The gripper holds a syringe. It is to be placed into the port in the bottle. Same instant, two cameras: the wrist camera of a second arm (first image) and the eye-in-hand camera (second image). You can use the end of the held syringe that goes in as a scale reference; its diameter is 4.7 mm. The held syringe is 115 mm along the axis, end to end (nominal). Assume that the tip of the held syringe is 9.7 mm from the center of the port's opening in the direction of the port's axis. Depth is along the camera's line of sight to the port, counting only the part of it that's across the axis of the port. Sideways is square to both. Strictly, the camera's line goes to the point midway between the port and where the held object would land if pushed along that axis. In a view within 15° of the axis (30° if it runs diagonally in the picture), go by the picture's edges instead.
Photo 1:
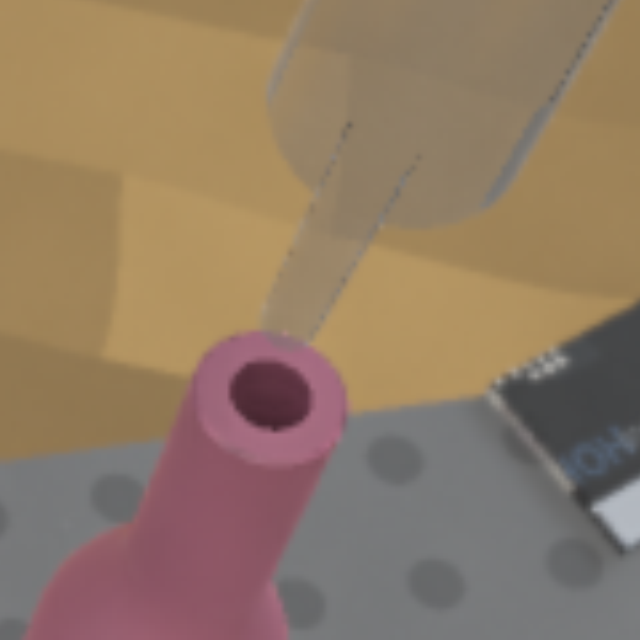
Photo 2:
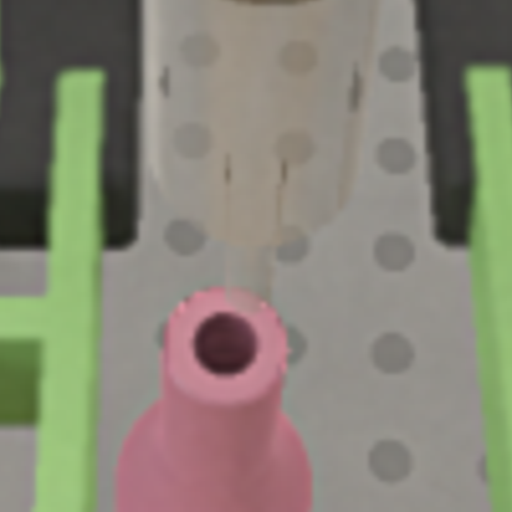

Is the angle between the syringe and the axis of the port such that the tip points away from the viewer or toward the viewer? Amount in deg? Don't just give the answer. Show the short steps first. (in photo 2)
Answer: If it were straight, the syringe would be seen about 23° from end-on
It's seen about 25° from end-on
Its tail end leans 25 - 23 = 2° away from the viewer, so its tip points toward the viewer
Final answer: Toward, 2°

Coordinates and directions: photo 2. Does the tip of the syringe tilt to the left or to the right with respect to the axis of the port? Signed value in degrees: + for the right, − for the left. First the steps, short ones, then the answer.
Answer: Tip at x=248, y=292
30 mm back along its center line: x=258, y=106
If it were straight, that would be at x=265, y=123
The difference has a component of 8.4 px to the left
At about 14.09 px/mm, that's 8.4 / 14.09 = 0.6 mm
Its tail end leans asin(0.6 / 30) = 1° that way, so its tip points to the right
Final answer: +1

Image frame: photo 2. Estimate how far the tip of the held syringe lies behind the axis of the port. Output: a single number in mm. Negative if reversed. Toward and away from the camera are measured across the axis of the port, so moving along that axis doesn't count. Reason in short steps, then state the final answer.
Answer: Photo 2: tip at x=248, y=292, port at x=225, y=344
Photo 1: tip at x=286, y=325, port at x=271, y=394
Let g be the gap along the axis, d the offset away from photo 2's camera, and s the offset to the right in photo 2
s ≈ 1.5 mm
In photo 2 it looks 4.2 mm out along the axis: 0.37 g + 0.93 d - 0.01 s = 4.2
In photo 1 it looks 4.4 mm out along the axis: 0.57 g - 0.68 d - 0.46 s = 4.4
Solving: g = 9.7 mm, d = 0.7 mm
Final answer: +0.7

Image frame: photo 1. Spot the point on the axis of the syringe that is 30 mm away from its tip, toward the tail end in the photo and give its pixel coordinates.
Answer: x=428, y=54

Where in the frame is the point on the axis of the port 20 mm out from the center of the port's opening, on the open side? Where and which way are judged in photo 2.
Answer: x=234, y=245

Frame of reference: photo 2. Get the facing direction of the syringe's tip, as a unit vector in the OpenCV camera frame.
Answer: [-0.01, 0.65, 0.76]

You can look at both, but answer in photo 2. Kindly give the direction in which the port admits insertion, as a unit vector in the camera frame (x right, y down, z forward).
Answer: [-0.03, 0.62, 0.79]

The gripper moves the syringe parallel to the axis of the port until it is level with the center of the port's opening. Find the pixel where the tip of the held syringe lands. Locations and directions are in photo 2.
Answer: x=243, y=338

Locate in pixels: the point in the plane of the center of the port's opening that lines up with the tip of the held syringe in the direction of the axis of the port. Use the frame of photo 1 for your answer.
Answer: x=251, y=405

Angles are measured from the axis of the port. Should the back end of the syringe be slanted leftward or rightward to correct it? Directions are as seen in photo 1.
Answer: It should be slanted leftward.

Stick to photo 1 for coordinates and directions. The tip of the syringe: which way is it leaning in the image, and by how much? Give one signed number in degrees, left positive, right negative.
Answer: 2°
